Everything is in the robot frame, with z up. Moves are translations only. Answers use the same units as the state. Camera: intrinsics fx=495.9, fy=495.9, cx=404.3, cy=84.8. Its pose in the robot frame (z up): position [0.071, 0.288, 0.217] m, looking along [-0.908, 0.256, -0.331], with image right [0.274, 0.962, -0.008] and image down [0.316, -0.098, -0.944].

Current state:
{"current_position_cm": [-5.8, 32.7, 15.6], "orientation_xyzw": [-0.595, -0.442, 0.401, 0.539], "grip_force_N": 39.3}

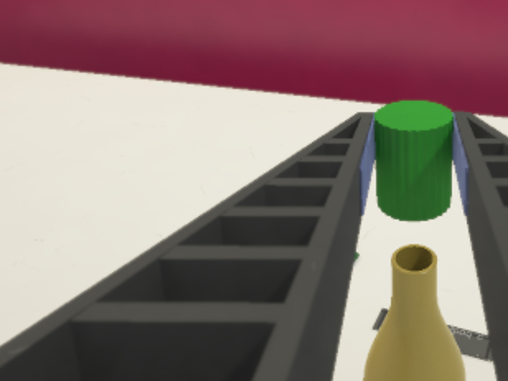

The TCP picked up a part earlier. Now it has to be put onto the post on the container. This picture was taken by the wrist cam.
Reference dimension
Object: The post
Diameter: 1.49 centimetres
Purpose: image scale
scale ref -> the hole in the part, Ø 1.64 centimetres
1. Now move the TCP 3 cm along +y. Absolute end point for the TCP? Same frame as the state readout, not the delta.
[-5.8, 35.7, 15.6]
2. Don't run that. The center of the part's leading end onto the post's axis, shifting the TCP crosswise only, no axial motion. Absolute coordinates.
[-6.2, 32.8, 15.6]
